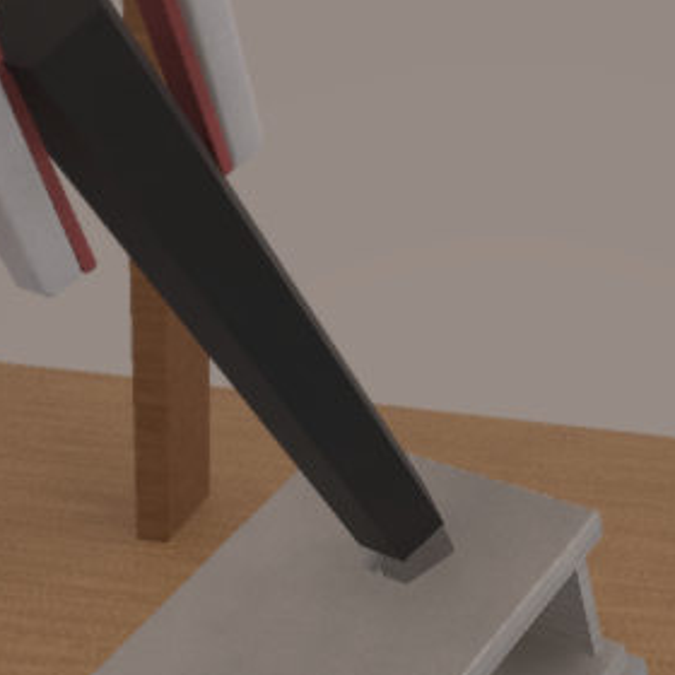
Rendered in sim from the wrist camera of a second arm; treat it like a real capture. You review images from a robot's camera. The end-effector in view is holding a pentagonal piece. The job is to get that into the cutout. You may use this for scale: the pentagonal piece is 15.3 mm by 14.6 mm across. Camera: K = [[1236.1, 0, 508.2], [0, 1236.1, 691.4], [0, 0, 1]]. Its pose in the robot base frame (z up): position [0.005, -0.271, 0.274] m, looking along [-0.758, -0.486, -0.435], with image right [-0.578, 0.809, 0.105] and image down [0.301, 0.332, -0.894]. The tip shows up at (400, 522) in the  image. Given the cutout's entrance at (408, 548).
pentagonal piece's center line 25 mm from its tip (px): (339, 437)
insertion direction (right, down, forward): [0.20, 0.63, 0.75]
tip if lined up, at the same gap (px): (398, 521)
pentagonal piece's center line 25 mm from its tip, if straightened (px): (358, 403)
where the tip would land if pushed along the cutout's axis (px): (410, 548)
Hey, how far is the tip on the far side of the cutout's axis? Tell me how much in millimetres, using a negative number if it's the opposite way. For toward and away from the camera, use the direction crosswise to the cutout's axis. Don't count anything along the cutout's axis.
0
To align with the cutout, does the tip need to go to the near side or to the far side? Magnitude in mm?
0 mm
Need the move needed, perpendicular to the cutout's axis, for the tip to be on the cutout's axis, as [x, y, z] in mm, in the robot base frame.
[0.0, -0.5, 0.0]
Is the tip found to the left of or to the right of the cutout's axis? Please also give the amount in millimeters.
0 mm
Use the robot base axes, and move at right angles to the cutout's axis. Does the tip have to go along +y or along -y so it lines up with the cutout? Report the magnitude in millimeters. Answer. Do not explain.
1 mm -y
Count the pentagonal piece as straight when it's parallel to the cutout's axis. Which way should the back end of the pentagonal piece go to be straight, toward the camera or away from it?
Away from the camera, by 12.4°.
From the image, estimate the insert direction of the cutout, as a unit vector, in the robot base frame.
[-0.50, 0.00, -0.87]
